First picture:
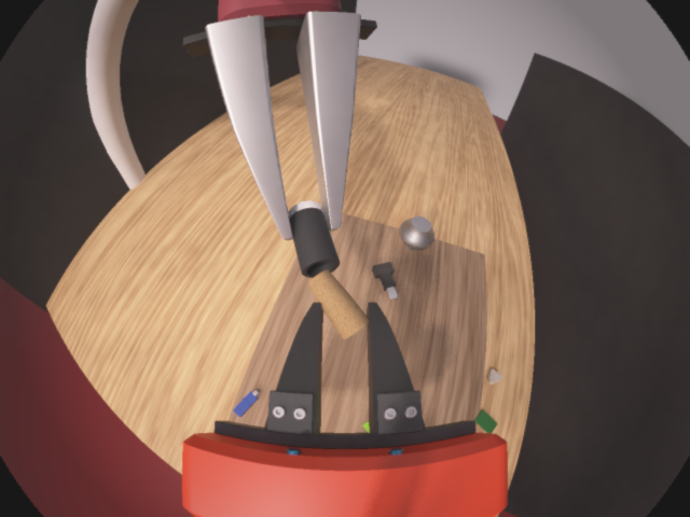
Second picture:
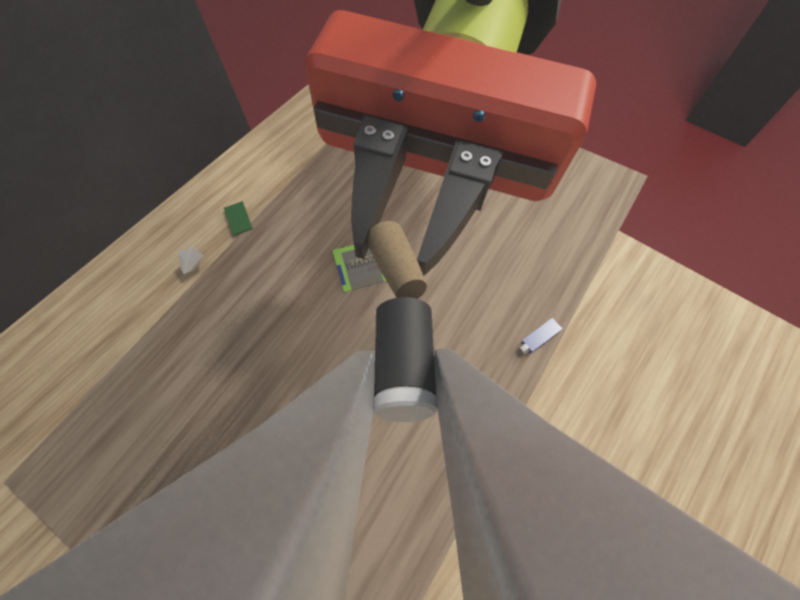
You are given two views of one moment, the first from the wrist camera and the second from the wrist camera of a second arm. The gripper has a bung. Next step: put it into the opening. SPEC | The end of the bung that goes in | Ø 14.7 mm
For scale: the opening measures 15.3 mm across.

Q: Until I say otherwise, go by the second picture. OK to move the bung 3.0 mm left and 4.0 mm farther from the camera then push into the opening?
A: Not yet. Tilt the bung's tail end 19° right and 7° closer to the camera, pivoting on its tip. Then make that move, and guide it straight in.
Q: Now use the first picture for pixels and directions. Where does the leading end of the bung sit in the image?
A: [318, 277]
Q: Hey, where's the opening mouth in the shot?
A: [321, 268]
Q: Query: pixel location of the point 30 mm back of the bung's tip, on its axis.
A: [355, 328]
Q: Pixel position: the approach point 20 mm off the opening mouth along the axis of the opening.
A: [332, 305]
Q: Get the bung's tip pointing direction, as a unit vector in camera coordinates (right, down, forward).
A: [-0.59, -0.78, 0.21]
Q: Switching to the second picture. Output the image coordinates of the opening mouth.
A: [403, 311]
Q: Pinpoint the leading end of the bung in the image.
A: [411, 291]
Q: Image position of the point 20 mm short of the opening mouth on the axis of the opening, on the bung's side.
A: [403, 266]
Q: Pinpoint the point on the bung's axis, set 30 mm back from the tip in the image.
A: [385, 238]
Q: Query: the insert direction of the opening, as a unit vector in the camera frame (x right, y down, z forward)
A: [0.01, 0.86, -0.52]
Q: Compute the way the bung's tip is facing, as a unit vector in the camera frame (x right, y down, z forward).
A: [0.34, 0.73, -0.59]
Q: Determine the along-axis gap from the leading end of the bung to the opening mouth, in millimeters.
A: 5.9 mm
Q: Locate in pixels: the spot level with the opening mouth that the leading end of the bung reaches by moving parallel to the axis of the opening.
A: [411, 305]
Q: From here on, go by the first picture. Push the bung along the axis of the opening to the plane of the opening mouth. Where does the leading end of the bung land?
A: [315, 266]
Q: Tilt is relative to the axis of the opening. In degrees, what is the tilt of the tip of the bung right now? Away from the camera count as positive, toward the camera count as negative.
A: -10°
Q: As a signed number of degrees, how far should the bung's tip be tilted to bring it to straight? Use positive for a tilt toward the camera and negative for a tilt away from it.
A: -10°
